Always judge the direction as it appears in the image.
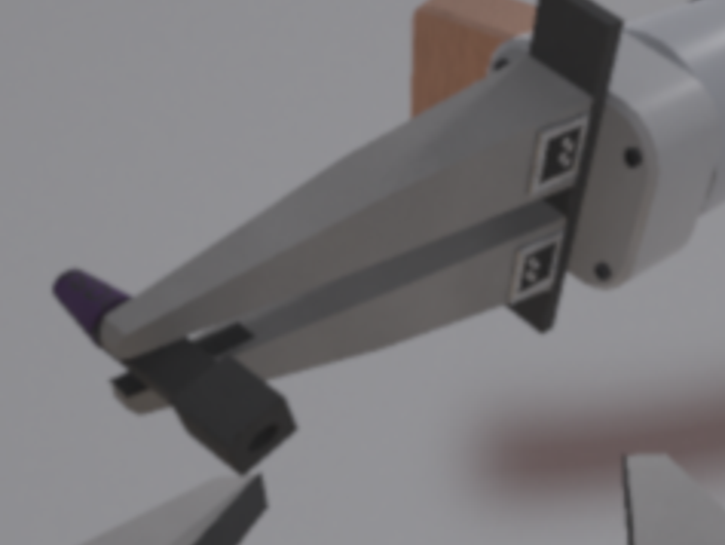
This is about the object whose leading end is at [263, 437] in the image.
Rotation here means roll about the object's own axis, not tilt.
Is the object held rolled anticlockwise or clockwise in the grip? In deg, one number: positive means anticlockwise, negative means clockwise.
14.1
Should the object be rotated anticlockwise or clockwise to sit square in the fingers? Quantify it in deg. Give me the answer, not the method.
Clockwise, 14.1°
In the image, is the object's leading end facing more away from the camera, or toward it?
Toward
